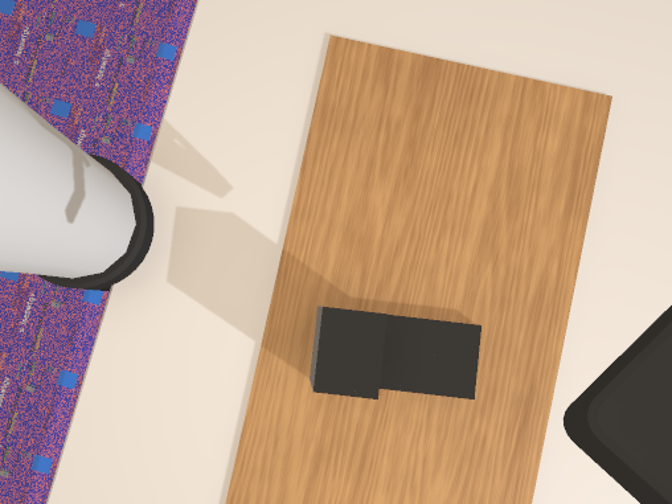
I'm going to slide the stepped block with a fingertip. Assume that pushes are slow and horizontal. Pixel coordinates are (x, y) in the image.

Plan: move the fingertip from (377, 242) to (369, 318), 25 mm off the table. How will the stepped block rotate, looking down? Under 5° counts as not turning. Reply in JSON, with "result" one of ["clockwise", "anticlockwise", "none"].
{"result": "none"}

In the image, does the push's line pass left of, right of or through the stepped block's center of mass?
Through it

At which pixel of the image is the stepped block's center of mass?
(365, 350)

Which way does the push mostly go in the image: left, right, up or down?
down
